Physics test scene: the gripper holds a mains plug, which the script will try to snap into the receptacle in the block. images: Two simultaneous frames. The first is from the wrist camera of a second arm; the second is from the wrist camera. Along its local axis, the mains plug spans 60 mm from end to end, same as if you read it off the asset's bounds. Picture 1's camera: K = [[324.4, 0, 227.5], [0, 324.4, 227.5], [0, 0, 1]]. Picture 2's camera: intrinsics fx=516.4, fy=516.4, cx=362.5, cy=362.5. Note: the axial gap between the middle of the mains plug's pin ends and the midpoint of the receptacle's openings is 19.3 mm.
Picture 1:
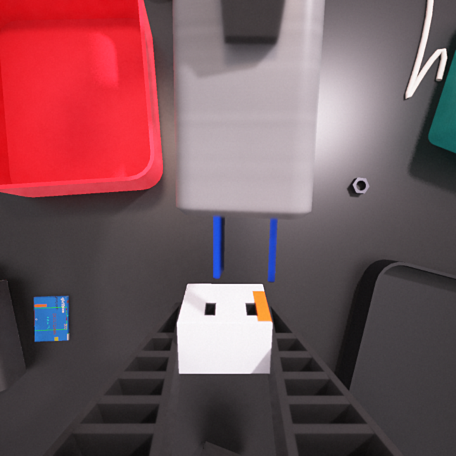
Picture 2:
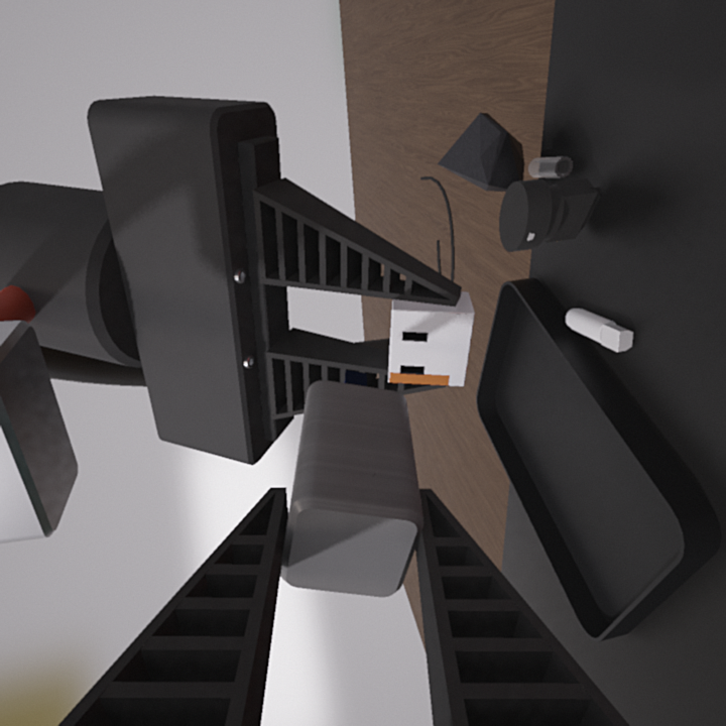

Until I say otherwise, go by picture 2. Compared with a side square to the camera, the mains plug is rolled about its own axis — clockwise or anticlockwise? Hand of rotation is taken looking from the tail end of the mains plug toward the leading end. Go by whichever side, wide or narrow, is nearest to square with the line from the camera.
clockwise

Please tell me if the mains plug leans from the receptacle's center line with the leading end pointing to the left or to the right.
left

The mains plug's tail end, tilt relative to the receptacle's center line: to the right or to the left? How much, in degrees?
right, 4°

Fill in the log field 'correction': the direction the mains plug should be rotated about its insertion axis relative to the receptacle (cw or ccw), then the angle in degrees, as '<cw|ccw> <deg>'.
ccw 9

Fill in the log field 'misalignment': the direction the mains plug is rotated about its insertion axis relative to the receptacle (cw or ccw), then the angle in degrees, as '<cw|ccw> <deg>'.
cw 9

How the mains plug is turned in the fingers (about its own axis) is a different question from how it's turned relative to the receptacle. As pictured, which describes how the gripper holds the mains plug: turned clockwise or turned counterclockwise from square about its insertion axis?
It's held turned clockwise from square.

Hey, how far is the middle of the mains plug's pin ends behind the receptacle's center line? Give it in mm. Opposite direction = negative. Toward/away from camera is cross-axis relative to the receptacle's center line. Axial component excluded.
3

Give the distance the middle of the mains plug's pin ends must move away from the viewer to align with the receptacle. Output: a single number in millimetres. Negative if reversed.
-3

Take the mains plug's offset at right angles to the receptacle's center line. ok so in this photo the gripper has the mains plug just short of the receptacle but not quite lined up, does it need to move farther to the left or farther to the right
farther to the right

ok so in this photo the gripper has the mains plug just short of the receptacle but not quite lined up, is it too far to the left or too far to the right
too far to the left
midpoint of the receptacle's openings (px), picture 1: (230, 308)
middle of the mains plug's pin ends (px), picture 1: (244, 276)
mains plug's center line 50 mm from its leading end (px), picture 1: (250, 49)
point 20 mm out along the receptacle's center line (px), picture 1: (231, 248)
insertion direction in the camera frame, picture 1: [-0.01, 0.96, 0.27]
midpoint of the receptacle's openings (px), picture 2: (413, 353)
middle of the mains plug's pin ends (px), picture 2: (351, 390)
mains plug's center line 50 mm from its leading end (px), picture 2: (349, 517)
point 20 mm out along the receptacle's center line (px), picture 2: (415, 386)
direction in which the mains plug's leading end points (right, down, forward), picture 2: [-0.01, -0.51, 0.86]
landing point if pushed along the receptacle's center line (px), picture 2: (356, 358)
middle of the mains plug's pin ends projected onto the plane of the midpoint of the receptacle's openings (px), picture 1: (243, 346)

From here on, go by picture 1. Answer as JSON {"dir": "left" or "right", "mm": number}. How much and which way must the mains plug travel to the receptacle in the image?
{"dir": "left", "mm": 4}

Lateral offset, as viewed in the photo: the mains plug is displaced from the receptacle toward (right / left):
Right
